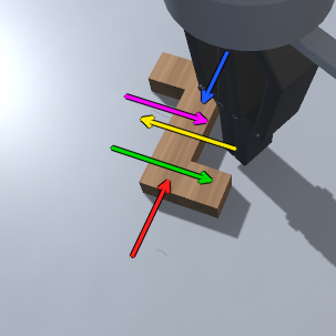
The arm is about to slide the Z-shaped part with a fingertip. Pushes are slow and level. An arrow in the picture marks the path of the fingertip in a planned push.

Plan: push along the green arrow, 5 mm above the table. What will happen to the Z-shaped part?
It slides, and turns counterclockwise by about 45° (seen from above).
